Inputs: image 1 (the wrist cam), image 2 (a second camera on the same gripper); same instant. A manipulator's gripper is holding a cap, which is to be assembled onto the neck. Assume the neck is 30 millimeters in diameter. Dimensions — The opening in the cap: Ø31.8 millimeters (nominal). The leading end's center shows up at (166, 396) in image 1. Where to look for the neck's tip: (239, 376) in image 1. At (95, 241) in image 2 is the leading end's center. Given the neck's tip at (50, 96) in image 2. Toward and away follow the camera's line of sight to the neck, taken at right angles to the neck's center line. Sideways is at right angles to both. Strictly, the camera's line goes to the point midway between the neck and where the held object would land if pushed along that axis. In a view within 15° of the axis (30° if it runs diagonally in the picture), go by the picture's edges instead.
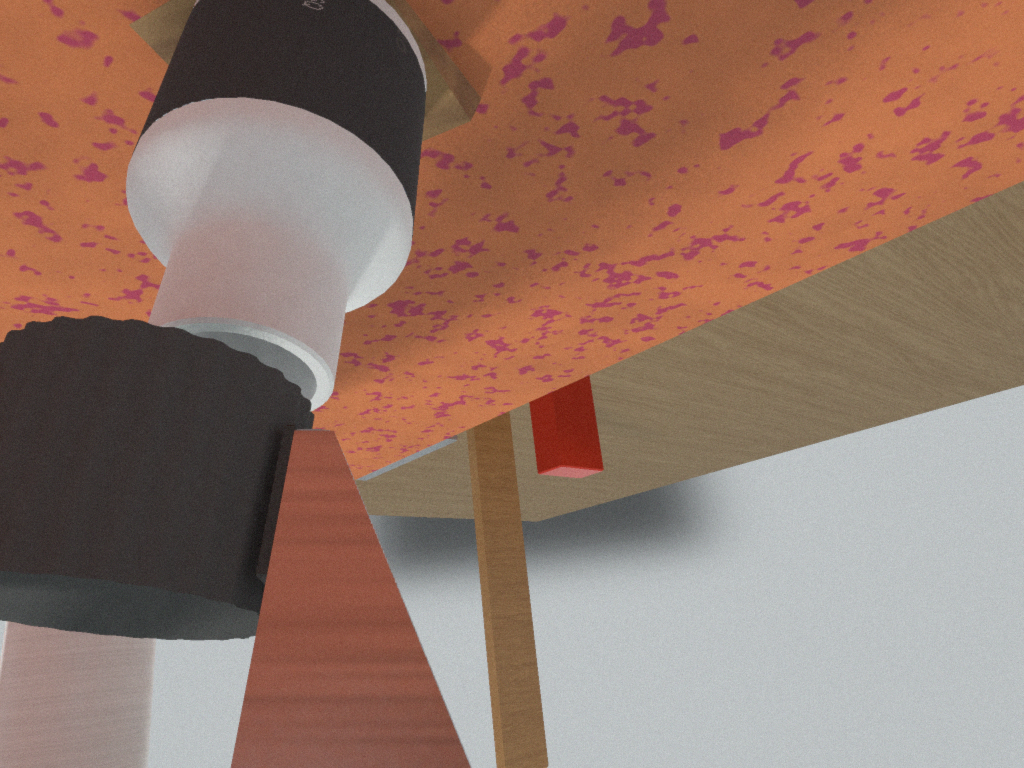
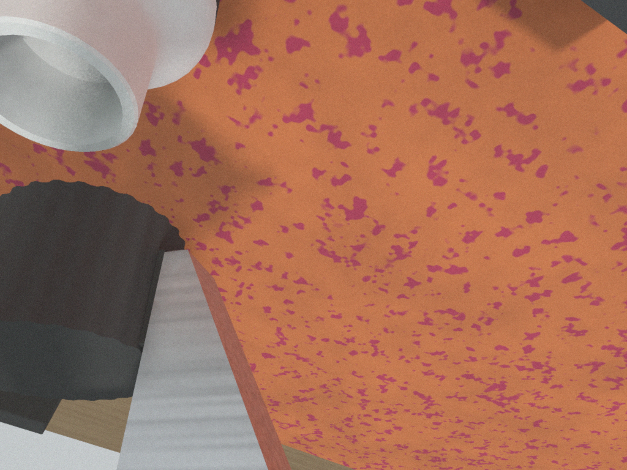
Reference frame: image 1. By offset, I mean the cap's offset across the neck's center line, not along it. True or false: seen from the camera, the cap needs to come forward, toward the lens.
False
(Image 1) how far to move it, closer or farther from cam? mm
farther, 21 mm
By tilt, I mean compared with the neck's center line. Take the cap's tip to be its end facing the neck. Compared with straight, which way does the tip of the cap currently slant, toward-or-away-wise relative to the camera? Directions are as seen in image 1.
Toward the camera
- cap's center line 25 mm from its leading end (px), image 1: (105, 602)
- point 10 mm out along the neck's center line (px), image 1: (226, 430)
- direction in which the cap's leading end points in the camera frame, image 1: [0.04, -0.88, 0.47]
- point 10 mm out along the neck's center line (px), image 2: (31, 137)
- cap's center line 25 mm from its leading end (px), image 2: (54, 362)
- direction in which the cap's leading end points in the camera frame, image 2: [-0.02, -0.80, 0.60]
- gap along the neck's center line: 17 mm
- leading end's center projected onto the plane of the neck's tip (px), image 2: (115, 175)
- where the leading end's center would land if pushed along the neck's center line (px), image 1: (198, 287)
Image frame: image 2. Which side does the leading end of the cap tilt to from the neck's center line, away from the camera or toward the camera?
away
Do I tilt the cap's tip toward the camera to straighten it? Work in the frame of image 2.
Yes.
